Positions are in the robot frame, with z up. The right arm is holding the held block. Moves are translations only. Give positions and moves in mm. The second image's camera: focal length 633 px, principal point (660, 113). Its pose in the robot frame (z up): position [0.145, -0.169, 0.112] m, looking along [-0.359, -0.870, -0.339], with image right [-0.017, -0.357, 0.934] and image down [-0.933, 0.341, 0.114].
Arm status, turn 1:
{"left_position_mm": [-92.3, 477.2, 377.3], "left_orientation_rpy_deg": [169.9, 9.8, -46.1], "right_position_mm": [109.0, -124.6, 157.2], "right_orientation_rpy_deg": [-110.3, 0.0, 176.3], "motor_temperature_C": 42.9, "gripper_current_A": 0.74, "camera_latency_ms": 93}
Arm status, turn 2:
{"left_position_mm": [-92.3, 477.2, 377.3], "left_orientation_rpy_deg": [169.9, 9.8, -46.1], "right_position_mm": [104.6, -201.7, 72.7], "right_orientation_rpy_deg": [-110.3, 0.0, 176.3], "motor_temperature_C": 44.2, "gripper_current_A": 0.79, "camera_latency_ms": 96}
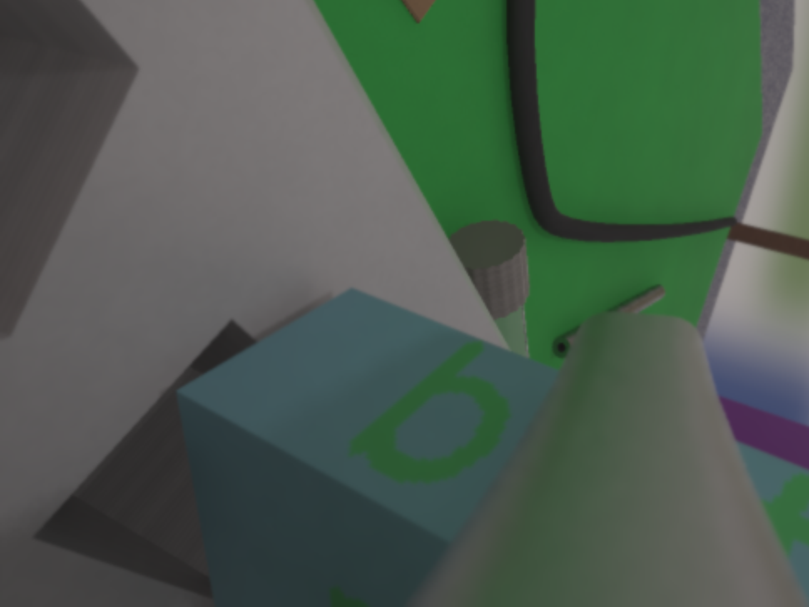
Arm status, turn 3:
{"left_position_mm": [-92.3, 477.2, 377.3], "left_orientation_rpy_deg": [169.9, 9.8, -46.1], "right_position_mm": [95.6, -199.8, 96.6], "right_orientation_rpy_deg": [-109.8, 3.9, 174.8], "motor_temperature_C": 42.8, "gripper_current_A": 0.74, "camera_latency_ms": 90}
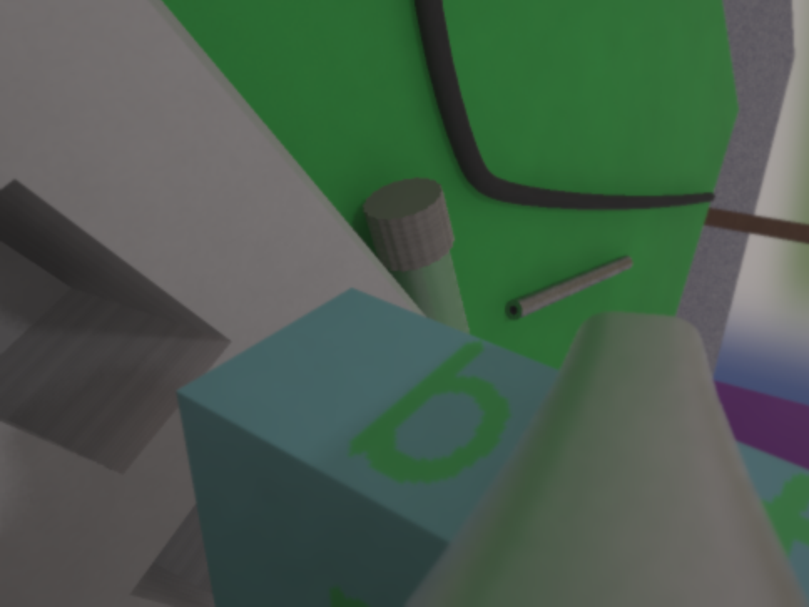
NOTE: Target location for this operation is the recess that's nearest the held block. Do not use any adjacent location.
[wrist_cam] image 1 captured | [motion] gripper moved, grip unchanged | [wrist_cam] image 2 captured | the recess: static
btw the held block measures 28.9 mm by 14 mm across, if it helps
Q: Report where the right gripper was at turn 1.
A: [109.0, -124.6, 157.2]
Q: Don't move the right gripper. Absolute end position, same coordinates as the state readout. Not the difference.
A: [95.6, -199.8, 96.6]
